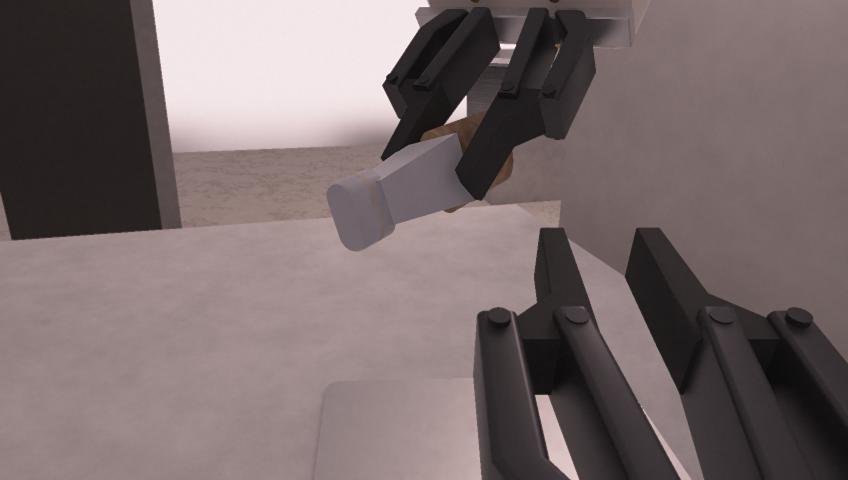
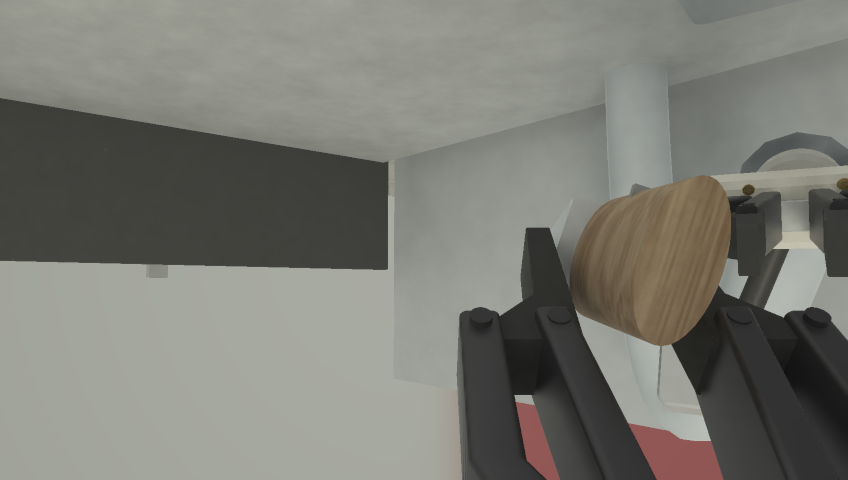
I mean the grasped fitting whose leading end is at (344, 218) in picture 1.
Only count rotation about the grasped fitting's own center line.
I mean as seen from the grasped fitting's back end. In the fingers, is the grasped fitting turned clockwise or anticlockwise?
clockwise
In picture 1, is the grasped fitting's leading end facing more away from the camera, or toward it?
toward
